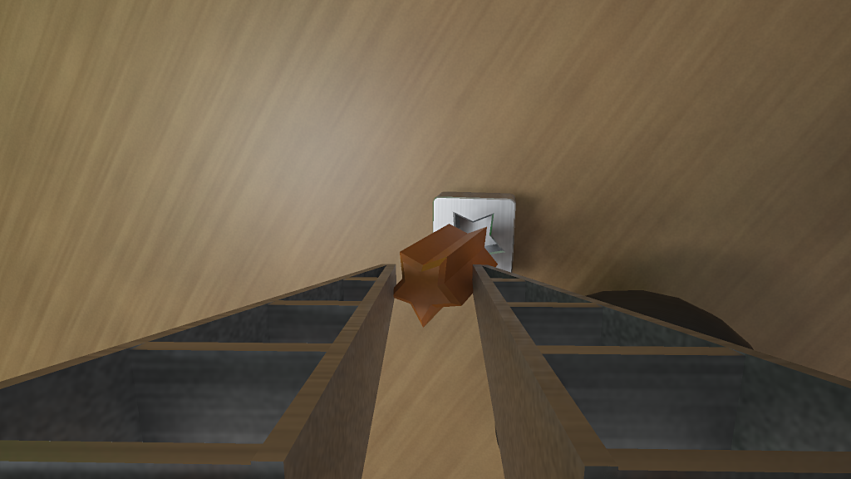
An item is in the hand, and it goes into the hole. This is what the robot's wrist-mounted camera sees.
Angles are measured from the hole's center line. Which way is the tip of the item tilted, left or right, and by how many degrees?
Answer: Right, 11 degrees
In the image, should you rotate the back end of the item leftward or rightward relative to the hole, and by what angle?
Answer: Rightward, 11°
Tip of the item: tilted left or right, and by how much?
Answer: Right by 11°
